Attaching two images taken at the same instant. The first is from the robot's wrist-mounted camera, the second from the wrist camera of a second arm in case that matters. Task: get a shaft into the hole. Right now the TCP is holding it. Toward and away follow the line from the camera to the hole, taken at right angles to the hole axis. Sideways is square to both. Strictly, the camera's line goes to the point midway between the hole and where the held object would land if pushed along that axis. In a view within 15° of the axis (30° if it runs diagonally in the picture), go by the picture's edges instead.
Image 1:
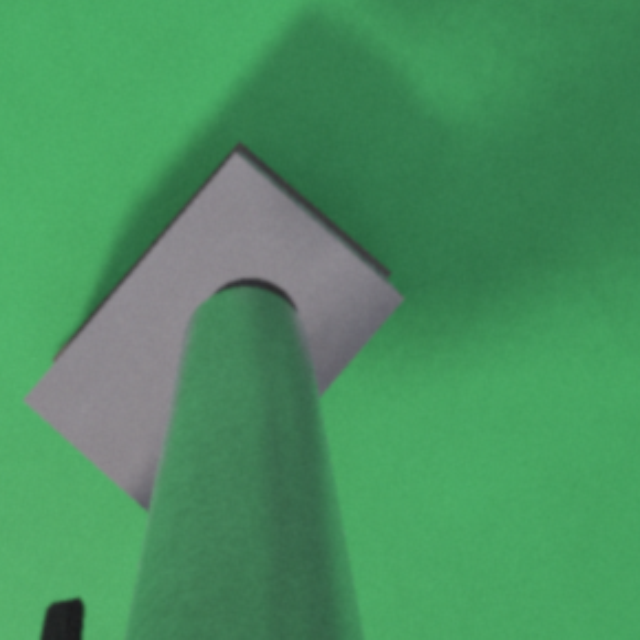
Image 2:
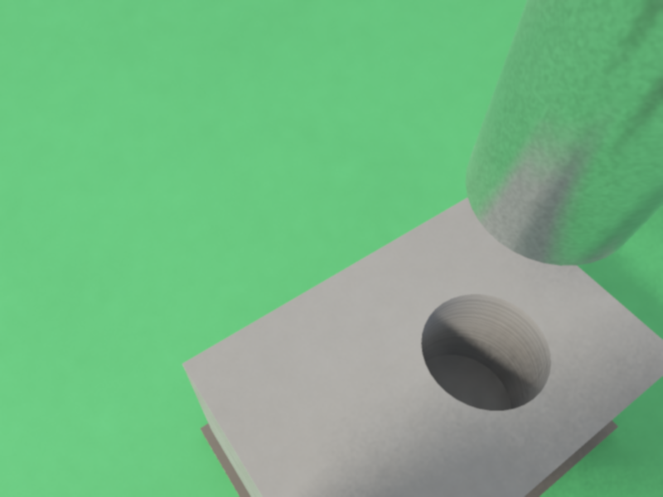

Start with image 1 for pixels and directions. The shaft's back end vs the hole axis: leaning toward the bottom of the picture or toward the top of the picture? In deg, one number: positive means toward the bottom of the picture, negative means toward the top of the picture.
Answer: 10
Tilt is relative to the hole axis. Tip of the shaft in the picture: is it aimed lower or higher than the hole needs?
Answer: higher
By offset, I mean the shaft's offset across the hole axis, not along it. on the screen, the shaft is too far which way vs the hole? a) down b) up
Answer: b
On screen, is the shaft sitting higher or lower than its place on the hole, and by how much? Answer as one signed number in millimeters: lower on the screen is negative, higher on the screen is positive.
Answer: +6.2 mm
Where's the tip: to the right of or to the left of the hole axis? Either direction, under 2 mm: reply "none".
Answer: none
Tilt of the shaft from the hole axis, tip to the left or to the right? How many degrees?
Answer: Left, 1 deg
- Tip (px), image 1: (245, 348)
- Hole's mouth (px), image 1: (250, 329)
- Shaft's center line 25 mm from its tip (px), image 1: (245, 406)
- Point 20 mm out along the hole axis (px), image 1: (248, 348)
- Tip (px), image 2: (552, 187)
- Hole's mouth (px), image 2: (485, 348)
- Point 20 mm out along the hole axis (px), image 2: (510, 300)
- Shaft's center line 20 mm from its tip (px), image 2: (604, 104)
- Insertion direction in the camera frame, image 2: [-0.02, 0.59, 0.81]
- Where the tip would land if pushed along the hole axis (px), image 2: (486, 324)
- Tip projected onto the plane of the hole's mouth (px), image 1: (249, 306)
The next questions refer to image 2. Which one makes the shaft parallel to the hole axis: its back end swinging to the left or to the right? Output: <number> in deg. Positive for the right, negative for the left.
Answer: -4
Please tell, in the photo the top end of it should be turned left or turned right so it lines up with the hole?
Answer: left
